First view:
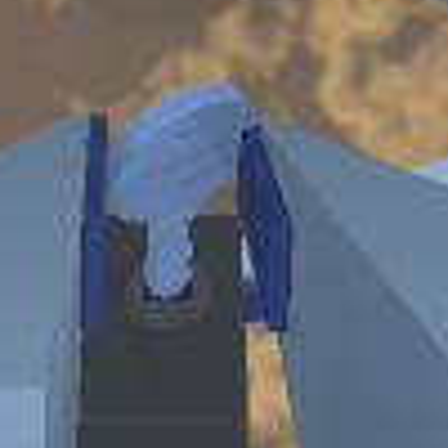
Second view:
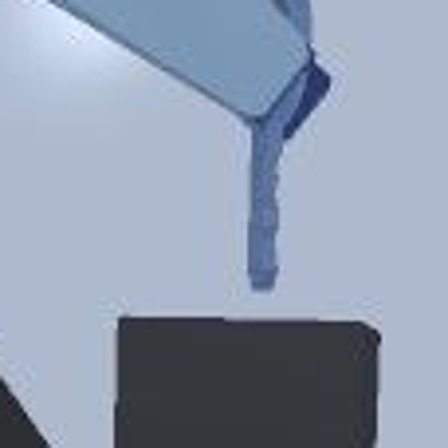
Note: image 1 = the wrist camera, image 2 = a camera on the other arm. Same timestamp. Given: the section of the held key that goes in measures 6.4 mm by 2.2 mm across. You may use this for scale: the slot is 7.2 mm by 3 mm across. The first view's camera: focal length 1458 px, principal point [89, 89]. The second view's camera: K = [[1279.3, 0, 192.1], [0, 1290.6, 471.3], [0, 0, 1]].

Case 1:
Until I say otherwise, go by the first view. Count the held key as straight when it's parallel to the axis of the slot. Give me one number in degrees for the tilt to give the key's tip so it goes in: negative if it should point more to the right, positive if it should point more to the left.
-3°
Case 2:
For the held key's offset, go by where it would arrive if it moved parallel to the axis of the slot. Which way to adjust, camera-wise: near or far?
Far.
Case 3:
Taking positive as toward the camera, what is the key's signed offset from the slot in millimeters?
+2 mm
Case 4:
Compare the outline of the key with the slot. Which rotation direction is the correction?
Clockwise
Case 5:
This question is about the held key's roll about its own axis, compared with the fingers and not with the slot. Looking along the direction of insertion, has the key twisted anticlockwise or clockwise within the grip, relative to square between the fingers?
anticlockwise
